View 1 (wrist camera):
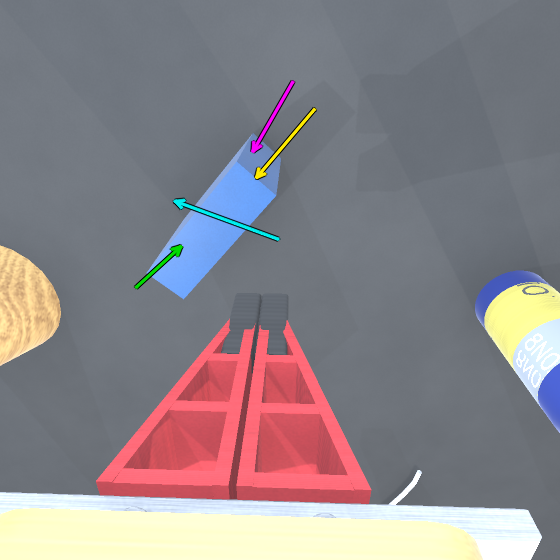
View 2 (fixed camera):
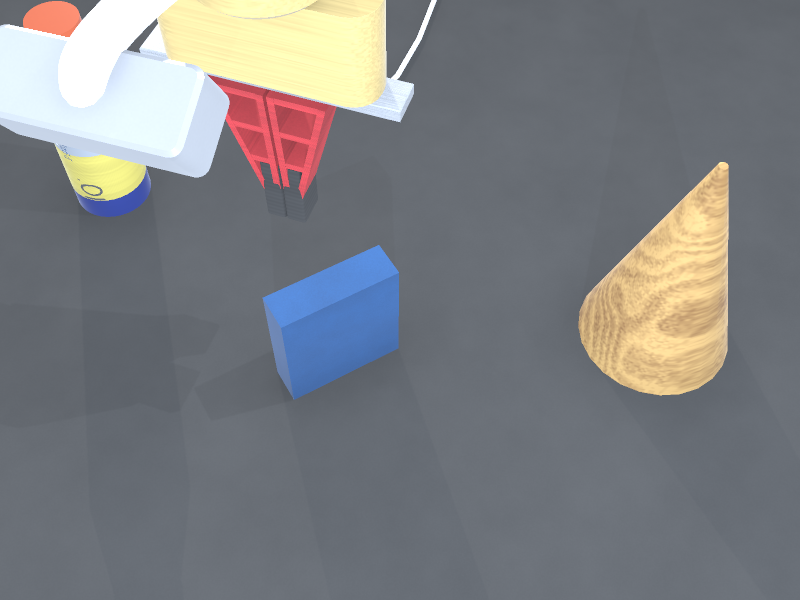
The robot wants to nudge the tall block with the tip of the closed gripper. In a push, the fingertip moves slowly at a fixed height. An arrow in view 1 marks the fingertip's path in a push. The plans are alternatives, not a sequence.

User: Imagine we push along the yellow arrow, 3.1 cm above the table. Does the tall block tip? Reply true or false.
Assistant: false

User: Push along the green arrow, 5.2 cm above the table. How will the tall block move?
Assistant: It slides along with almost no turn.
